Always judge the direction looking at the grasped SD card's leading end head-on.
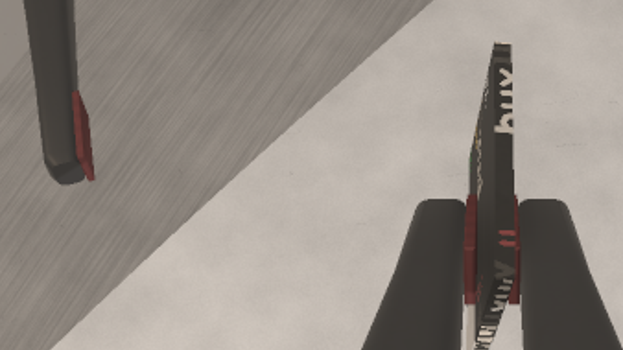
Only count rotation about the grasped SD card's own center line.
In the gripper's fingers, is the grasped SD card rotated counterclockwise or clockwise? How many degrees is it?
Counterclockwise, 8.2°
